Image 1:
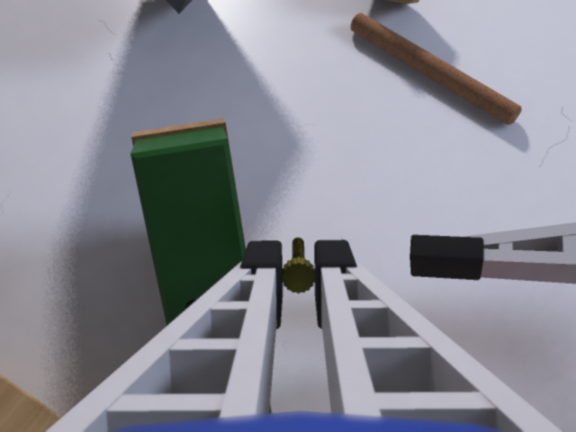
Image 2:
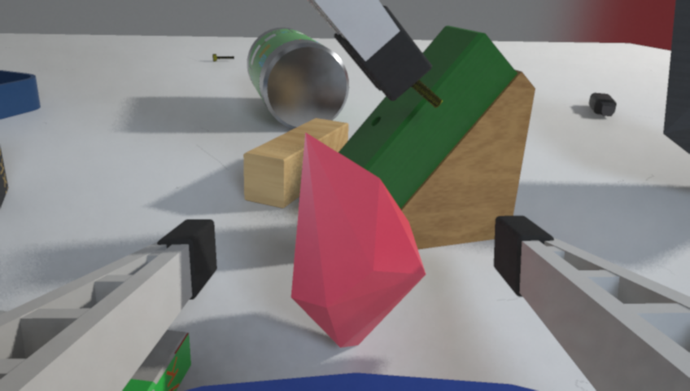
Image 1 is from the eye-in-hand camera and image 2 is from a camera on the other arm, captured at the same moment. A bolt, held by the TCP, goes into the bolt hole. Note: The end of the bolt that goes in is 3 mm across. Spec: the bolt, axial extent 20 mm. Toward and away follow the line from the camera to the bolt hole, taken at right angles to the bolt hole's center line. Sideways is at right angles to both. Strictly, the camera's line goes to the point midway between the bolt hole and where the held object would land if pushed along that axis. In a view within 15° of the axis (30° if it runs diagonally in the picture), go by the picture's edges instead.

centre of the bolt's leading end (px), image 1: (298, 242)
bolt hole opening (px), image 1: (193, 307)
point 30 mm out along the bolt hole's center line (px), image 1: (196, 370)
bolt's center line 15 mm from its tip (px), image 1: (298, 268)
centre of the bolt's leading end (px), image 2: (438, 104)
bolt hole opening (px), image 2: (375, 120)
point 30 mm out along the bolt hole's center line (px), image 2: (310, 59)
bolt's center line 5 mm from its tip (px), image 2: (425, 92)
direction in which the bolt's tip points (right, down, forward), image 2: [0.76, 0.57, 0.33]
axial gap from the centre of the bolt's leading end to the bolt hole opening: 3 mm
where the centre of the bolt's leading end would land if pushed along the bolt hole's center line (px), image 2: (444, 110)
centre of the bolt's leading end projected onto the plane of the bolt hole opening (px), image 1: (296, 238)
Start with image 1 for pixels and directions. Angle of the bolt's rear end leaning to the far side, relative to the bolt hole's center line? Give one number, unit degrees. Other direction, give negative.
1.4
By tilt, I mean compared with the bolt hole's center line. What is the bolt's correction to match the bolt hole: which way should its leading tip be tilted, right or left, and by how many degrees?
Left, 10.6 degrees
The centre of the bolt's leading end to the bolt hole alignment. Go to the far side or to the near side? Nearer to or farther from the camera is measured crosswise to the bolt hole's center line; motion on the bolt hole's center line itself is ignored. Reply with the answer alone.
far side
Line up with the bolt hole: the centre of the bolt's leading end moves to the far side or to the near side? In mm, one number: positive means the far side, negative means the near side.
10
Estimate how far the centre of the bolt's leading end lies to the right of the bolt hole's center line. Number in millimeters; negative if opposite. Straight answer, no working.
29
